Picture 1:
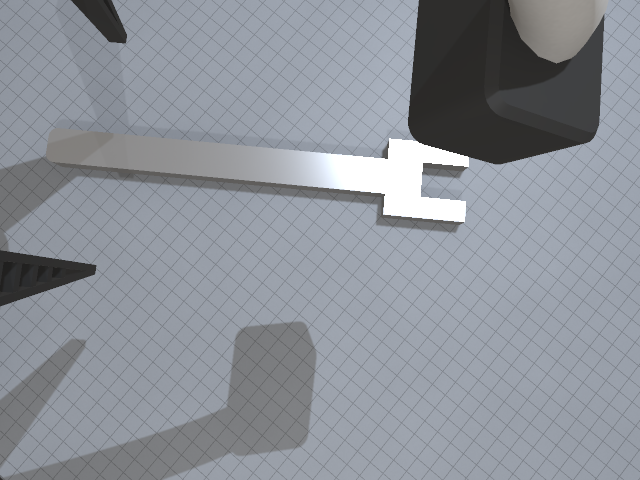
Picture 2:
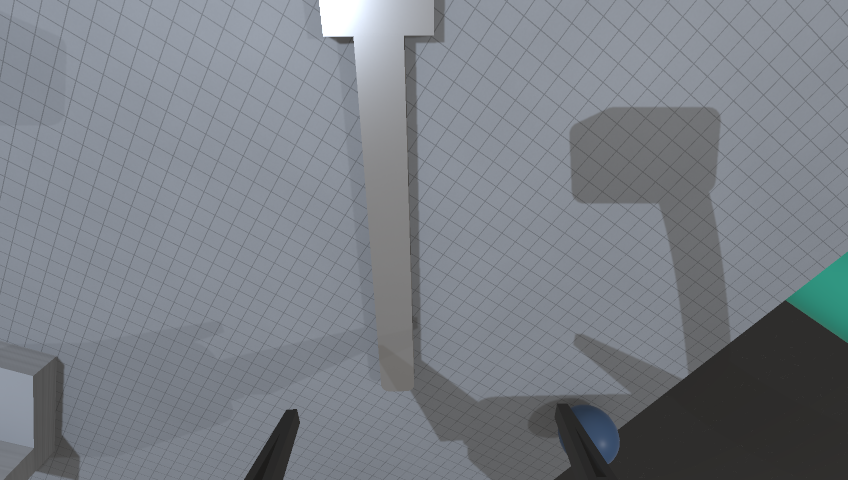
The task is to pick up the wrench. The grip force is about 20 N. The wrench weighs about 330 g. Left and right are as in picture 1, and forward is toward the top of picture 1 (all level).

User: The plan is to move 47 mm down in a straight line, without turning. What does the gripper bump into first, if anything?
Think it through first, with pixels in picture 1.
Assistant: Path of the gripper's tip: [103, 151] to [143, 178]
Height above the table: 70 mm to 23 mm
Nothing is in the way.
Answer: Nothing
